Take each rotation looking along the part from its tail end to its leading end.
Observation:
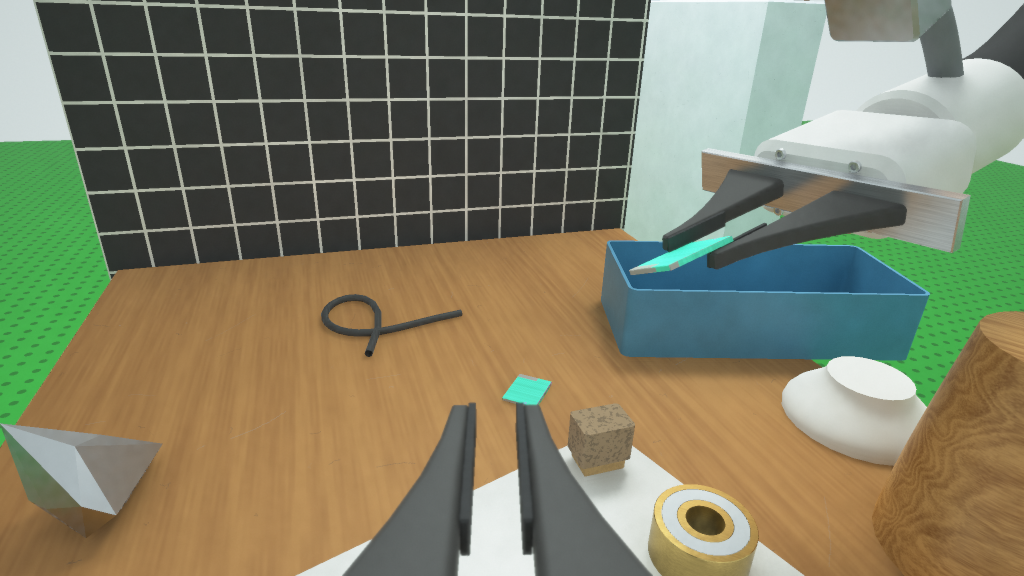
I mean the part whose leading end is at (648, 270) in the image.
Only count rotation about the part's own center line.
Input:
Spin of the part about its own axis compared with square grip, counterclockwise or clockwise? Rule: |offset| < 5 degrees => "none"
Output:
clockwise

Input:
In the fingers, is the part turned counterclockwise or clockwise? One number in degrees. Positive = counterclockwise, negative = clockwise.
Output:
-23
